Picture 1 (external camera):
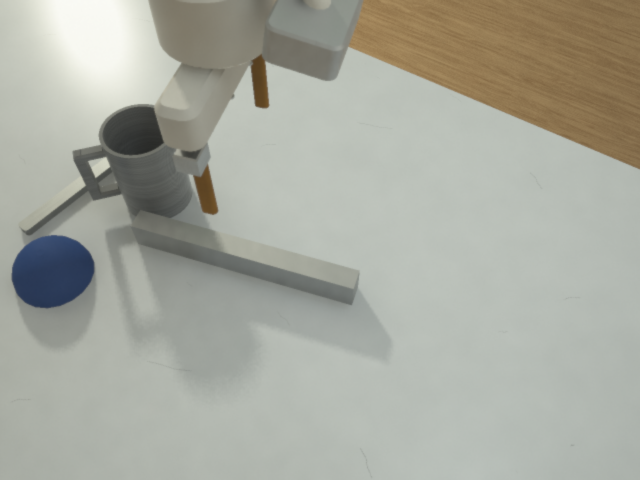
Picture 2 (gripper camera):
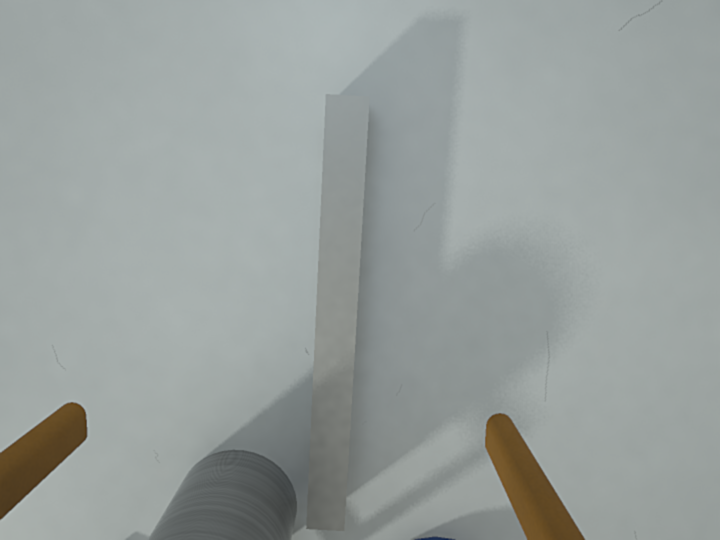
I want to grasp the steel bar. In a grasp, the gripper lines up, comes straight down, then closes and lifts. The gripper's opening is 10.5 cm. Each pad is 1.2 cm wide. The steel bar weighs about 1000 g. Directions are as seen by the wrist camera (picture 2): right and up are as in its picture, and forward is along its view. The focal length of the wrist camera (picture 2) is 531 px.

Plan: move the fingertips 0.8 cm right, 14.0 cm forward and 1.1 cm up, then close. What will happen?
It's held firmly, and lifts cleanly.

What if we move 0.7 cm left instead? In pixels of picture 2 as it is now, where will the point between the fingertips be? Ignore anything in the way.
[260, 428]

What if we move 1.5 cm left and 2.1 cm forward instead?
[246, 407]

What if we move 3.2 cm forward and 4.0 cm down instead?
[299, 522]

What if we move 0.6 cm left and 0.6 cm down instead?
[263, 449]

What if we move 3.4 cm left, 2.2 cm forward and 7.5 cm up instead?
[183, 160]

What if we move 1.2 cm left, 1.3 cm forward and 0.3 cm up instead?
[249, 404]

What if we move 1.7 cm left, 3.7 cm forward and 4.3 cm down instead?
[251, 524]

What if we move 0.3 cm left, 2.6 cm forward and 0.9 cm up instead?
[287, 376]
